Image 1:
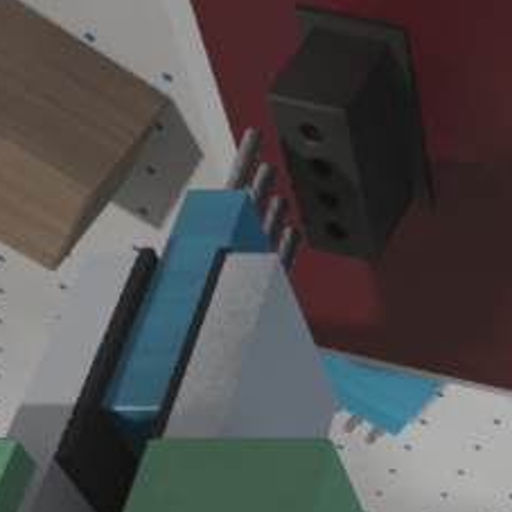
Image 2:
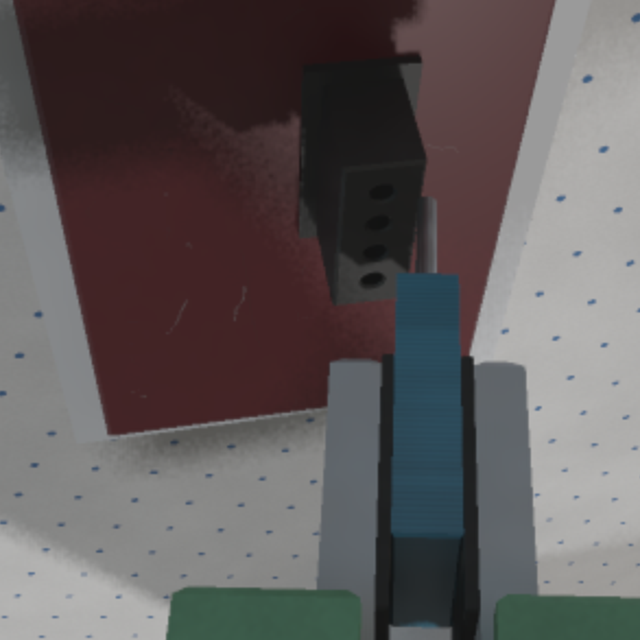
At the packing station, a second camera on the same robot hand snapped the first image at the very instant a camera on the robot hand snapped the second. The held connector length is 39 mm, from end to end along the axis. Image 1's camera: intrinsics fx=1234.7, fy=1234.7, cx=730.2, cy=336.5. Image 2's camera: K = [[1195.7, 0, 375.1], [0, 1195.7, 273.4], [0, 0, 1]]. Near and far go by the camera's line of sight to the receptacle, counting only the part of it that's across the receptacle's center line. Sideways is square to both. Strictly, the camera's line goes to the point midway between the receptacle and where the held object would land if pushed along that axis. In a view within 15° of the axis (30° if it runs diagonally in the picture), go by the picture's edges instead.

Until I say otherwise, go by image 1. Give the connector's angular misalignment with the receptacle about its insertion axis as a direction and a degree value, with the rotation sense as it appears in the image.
anticlockwise 4 deg

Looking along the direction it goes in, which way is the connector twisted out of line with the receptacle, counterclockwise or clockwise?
It's twisted 4° counterclockwise out of line.

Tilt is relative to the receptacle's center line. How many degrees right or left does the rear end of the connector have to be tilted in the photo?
11° left.

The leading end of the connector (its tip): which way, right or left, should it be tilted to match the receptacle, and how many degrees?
Right, 11°
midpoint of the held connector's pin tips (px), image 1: (274, 186)
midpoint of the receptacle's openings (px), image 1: (323, 185)
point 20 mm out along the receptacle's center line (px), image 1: (241, 314)
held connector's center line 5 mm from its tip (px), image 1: (264, 217)
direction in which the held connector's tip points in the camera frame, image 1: [0.00, -0.77, 0.64]
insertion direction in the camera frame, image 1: [0.22, -0.75, 0.63]
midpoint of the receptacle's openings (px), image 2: (377, 239)
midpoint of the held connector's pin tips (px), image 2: (425, 246)
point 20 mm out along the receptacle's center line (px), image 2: (415, 393)
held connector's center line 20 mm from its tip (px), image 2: (424, 404)
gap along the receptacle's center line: 1.7 mm
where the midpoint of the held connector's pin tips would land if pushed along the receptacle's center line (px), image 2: (421, 234)
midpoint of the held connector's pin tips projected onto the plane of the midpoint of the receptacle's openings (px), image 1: (281, 176)

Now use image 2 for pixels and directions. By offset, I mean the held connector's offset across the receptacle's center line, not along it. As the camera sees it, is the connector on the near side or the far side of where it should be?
the far side

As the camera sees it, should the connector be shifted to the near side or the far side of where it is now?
the near side
